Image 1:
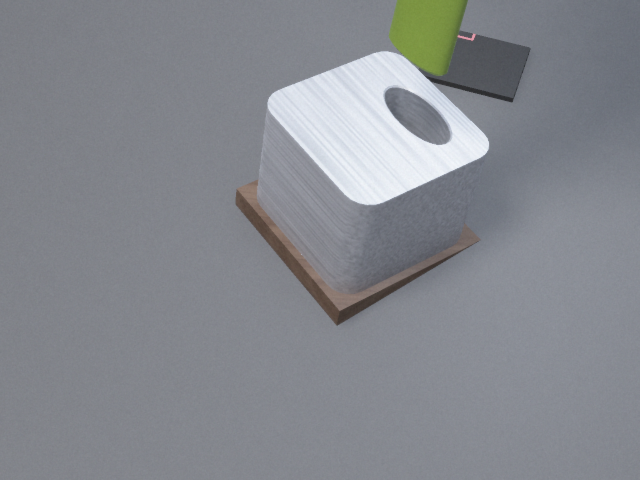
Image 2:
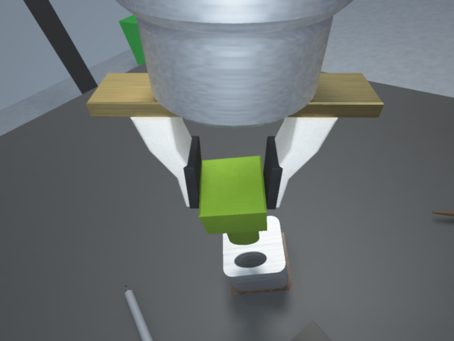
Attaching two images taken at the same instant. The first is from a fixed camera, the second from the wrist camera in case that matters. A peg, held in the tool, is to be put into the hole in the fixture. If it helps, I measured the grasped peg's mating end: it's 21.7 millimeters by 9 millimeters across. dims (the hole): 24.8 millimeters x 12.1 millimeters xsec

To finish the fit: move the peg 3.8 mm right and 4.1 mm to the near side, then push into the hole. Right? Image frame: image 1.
Not yet. That move goes the wrong way. Swing the peg's back end 10° to the near side, pivoting on its leading end. Move the peg 3.8 mm right and 4.1 mm to the far side. Then push it straight in.
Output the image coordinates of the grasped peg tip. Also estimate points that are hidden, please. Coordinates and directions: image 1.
(416, 56)
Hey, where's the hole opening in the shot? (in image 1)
(417, 114)
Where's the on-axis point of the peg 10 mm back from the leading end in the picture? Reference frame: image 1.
(425, 22)
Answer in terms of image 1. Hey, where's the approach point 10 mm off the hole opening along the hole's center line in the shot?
(424, 86)
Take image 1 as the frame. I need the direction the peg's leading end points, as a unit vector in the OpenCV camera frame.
[-0.17, 0.76, 0.63]
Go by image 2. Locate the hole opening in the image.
(250, 259)
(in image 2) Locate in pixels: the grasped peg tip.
(244, 239)
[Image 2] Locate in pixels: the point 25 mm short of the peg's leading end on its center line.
(241, 227)
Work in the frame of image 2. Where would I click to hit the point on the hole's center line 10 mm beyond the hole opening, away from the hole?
(248, 254)
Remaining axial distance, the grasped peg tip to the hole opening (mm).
22.8 mm
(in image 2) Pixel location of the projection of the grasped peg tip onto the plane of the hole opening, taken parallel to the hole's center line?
(249, 252)
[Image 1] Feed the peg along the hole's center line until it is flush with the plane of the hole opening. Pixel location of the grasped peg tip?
(401, 121)
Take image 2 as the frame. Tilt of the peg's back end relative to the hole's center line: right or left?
Right
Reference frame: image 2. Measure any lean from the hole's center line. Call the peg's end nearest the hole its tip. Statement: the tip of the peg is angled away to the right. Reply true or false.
false
